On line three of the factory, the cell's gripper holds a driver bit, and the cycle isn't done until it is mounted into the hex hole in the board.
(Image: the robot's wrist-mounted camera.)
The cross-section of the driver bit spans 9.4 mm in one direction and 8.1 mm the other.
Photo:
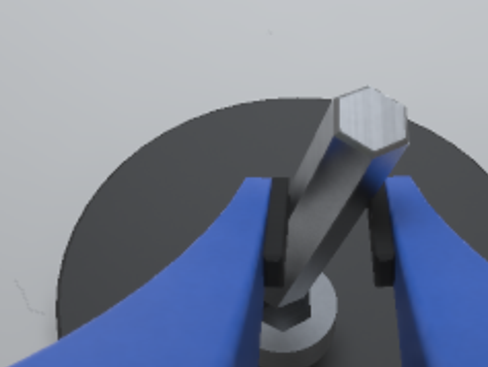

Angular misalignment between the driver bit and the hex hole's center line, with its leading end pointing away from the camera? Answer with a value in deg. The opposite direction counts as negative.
1

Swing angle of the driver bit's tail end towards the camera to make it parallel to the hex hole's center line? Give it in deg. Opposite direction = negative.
-1

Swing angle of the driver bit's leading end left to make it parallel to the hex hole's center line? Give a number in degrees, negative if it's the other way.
-12

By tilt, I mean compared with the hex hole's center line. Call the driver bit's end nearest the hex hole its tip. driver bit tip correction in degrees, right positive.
12

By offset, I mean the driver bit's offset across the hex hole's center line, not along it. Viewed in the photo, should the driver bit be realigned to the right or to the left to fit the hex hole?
Right

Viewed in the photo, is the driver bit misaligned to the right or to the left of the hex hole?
Left

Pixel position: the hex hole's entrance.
(282, 303)

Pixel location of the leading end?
(276, 281)

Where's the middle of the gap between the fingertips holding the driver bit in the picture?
(328, 190)

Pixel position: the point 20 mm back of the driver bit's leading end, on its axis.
(307, 231)

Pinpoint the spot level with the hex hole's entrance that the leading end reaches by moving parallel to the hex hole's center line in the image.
(277, 305)
